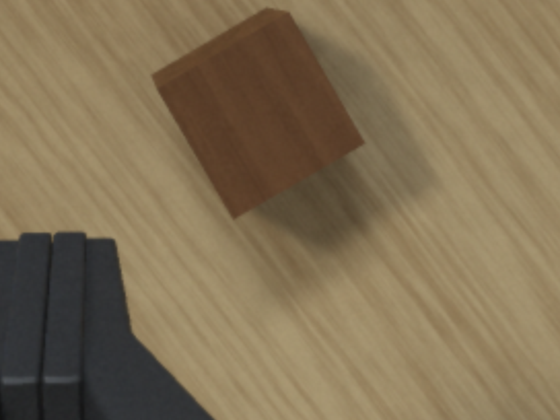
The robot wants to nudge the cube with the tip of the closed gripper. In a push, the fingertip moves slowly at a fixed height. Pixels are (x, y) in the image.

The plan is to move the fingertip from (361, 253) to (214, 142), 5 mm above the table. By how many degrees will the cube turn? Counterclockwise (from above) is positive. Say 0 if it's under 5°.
-39
